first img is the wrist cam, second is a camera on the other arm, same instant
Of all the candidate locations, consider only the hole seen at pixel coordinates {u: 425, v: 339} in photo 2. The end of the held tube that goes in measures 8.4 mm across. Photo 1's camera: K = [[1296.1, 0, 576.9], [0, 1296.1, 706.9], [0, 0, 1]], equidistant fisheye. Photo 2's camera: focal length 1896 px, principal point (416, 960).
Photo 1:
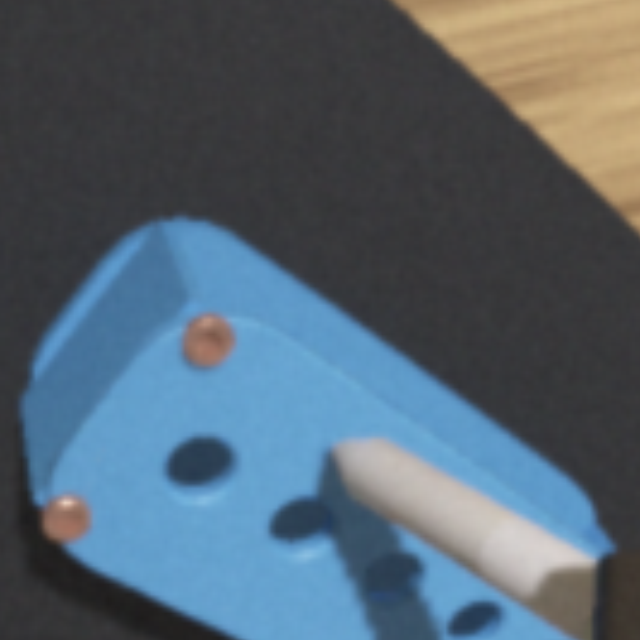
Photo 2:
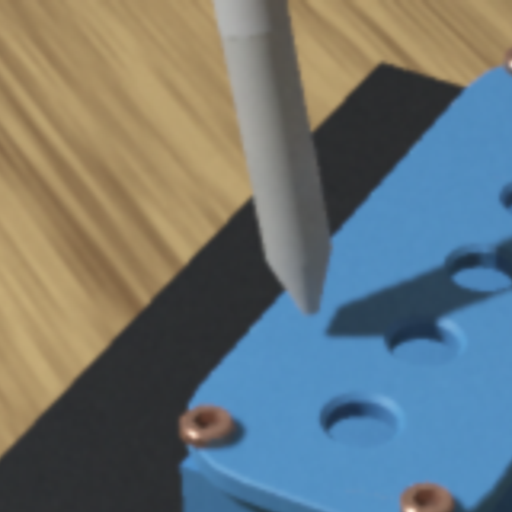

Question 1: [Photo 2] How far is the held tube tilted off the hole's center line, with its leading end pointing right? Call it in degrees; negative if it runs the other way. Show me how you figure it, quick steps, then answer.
Leading end at (310, 312)
30 mm back along its center line: (262, 61)
If it were straight, that would be at (310, 87)
The difference has a component of 51.8 px left
At about 8.64 px/mm, that's 51.8 / 8.64 = 6.0 mm
Its tail end leans asin(6.0 / 30) = 12° that way, so its leading end points right
Answer: 12
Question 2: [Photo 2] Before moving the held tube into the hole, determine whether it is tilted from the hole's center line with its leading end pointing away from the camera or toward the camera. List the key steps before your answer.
If it were straight, the held tube would be seen about 55° from end-on
It's seen about 72° from end-on
Its tail end leans 72 - 55 = 17° away from the camera, so its leading end points toward the camera
Answer: Toward
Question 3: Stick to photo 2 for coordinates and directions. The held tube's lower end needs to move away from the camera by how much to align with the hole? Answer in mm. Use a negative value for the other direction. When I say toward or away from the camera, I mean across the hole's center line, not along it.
0.0
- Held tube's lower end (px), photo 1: (338, 449)
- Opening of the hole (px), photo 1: (303, 528)
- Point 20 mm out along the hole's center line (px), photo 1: (342, 618)
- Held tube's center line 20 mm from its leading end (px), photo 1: (432, 506)
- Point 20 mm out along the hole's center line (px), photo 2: (433, 199)
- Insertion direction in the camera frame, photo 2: [-0.04, 0.58, 0.81]
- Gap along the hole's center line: 3.4 mm
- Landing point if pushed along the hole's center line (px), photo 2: (310, 335)
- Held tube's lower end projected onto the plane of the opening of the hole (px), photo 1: (331, 436)
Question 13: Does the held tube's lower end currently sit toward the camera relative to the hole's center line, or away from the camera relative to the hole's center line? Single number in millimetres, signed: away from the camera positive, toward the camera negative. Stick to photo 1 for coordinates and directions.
-11.9
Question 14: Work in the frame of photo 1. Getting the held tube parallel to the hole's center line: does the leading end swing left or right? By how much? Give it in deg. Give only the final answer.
20° right
